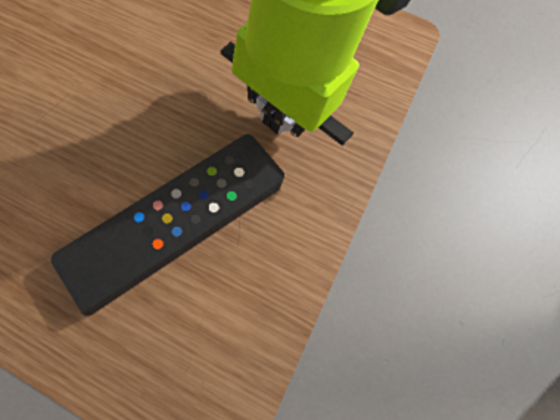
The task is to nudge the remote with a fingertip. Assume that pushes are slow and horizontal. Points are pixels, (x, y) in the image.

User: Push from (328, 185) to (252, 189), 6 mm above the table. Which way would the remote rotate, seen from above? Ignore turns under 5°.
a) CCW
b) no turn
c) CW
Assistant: a
